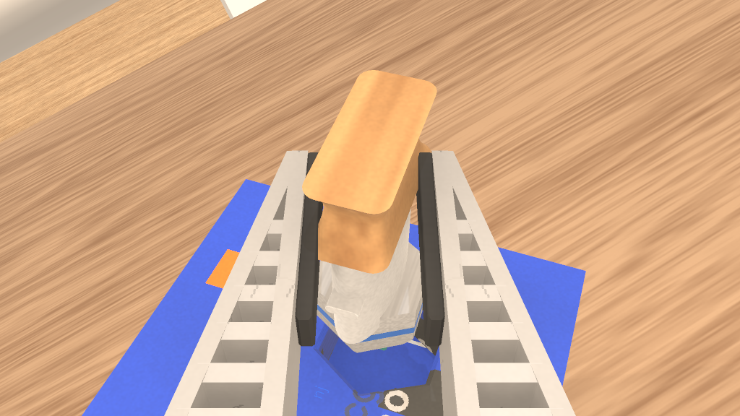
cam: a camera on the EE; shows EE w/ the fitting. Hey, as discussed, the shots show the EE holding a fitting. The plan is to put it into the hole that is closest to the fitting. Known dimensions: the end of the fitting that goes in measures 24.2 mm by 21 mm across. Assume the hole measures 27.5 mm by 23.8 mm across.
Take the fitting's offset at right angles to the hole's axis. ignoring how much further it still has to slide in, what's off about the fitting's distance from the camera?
it's too far
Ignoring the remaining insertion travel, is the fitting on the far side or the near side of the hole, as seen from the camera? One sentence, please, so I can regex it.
It is on the far side.
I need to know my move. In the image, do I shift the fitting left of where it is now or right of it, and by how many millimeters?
Right of it, 2 mm
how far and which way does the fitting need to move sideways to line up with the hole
2 mm right
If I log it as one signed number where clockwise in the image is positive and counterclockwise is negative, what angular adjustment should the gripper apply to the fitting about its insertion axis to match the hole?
2°
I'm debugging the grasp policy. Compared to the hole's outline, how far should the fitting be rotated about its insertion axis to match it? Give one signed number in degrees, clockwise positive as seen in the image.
2°
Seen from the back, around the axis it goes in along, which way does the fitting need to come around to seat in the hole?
Clockwise
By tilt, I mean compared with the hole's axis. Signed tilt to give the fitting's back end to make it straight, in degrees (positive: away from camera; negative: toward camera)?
+3°
